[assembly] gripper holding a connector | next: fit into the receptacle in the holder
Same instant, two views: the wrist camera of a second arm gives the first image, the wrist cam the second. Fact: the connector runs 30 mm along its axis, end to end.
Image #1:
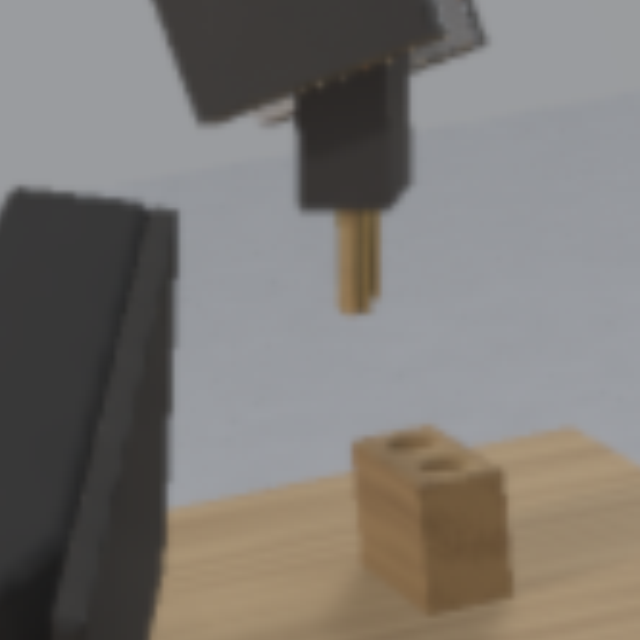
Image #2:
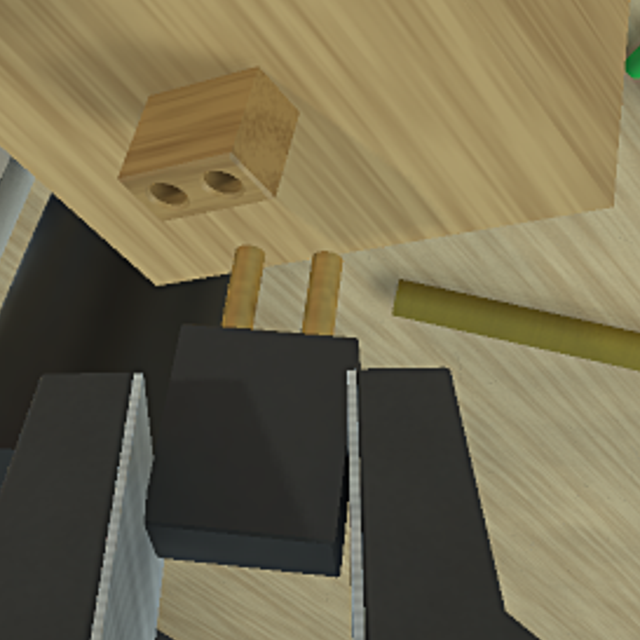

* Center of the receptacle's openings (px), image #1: [425, 452]
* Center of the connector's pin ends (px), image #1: [360, 305]
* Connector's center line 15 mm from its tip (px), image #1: [355, 154]
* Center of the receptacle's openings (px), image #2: [194, 191]
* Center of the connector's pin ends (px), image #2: [288, 256]
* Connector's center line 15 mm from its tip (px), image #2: [267, 393]
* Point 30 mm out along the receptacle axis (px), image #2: [112, 437]
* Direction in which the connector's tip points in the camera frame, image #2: [0.12, -0.76, 0.64]
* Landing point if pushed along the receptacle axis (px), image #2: [311, 170]
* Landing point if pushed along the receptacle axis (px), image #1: [369, 410]
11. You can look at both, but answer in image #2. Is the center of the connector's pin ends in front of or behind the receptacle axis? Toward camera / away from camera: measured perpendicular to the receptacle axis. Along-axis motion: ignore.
In front
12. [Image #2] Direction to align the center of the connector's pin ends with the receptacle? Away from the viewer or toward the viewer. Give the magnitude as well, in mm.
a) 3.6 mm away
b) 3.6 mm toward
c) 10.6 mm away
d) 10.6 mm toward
c
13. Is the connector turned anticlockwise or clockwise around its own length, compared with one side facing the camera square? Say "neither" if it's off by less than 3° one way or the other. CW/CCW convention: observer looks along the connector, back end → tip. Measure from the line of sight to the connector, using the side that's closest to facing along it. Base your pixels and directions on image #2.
Anticlockwise
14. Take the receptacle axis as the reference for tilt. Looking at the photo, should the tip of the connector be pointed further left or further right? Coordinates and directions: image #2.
It should be pointed further right.
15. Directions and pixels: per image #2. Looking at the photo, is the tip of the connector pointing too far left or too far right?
It's pointing too far left.
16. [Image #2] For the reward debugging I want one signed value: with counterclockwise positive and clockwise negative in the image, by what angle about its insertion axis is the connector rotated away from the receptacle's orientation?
-30°
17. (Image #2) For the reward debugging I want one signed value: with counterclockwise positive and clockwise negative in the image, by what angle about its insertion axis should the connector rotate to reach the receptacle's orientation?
30°
